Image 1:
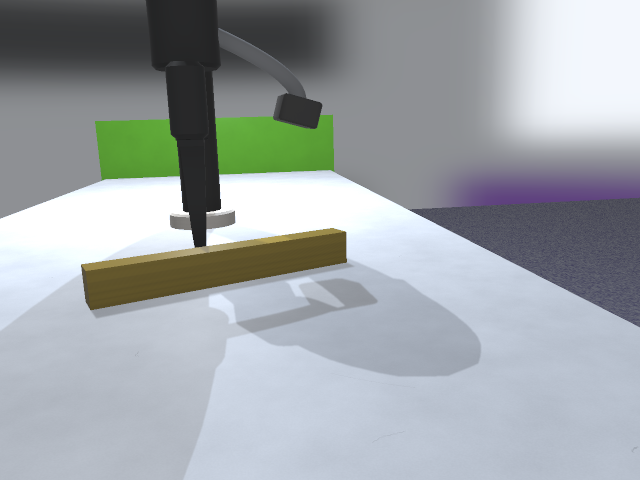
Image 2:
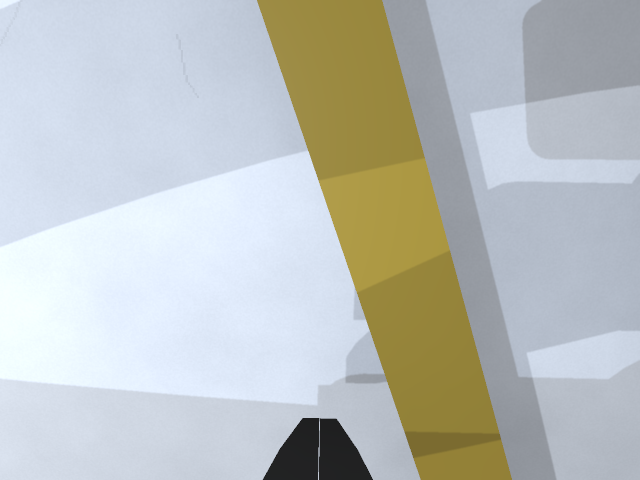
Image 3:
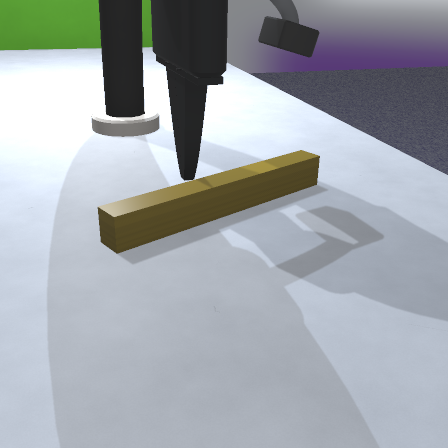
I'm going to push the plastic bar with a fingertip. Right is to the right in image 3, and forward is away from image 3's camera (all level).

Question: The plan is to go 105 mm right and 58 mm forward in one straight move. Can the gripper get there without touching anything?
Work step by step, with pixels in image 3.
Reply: Path of the gripper's tip: (187, 179) to (294, 160)
Height above the table: 21 mm to 21 mm
After 70 mm, a finger hits the plastic bar at (261, 160).
Answer: No
